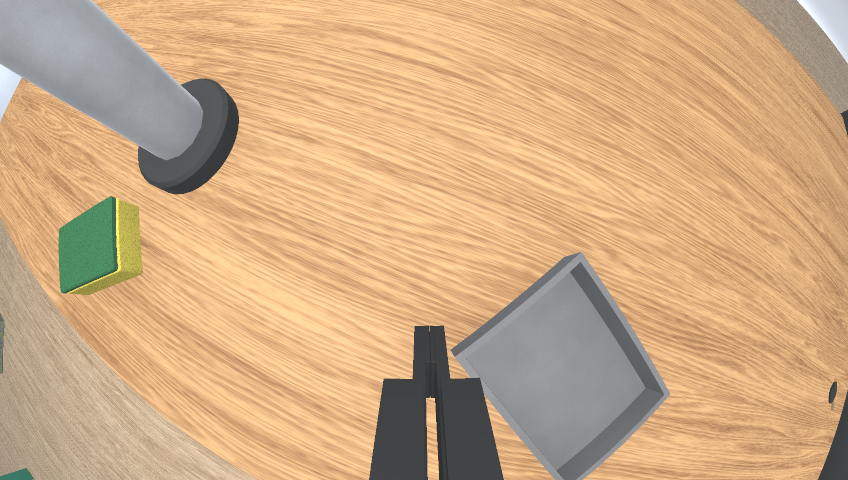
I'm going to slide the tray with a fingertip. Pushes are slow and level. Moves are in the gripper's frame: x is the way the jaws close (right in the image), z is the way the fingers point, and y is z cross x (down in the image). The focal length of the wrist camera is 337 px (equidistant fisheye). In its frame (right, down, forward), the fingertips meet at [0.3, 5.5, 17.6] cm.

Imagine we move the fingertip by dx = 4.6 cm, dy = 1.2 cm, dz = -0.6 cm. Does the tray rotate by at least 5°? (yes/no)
no
